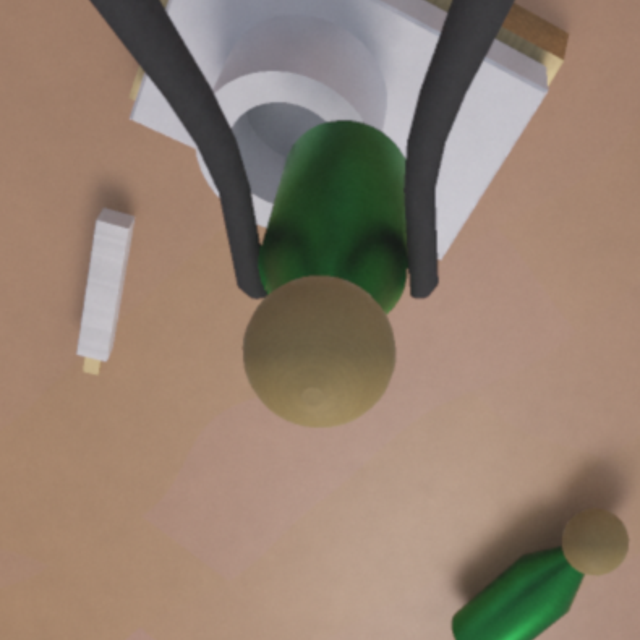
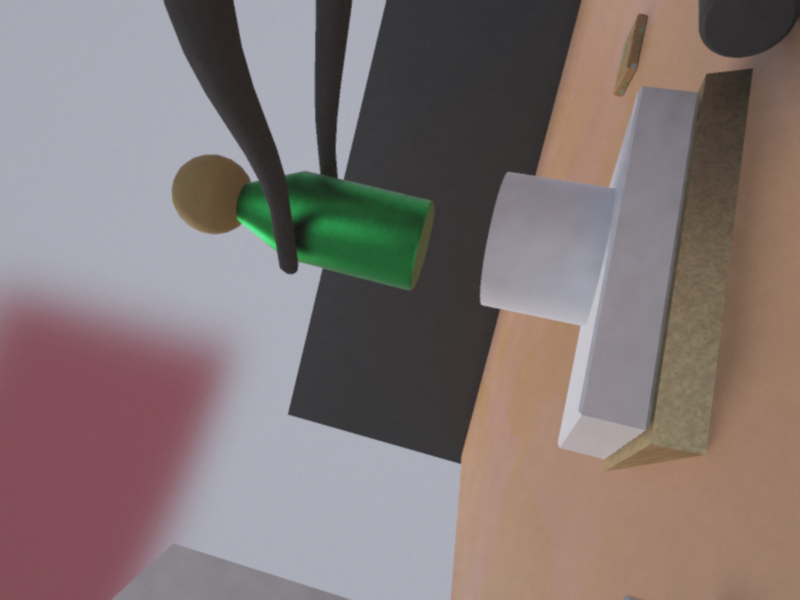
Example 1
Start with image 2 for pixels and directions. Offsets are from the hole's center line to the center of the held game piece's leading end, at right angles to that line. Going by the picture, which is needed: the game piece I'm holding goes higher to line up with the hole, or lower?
higher
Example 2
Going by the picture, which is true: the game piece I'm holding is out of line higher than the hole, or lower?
lower
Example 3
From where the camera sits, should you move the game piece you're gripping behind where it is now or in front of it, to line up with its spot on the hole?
Behind
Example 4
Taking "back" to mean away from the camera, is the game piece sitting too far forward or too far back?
too far forward
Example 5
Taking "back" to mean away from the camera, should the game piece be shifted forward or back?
back
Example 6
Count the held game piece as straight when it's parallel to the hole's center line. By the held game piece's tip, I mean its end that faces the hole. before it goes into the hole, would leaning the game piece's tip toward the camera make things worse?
no
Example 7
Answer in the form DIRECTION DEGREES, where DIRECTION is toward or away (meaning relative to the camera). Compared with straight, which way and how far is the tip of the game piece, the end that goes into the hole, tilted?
away 7
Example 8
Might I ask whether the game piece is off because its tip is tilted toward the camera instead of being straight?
No
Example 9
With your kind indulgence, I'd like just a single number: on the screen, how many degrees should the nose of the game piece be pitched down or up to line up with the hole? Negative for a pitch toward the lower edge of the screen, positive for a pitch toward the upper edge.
+3°
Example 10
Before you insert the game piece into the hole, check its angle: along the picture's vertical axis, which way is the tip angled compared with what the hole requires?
Down
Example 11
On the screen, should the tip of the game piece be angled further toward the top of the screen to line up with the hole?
Yes
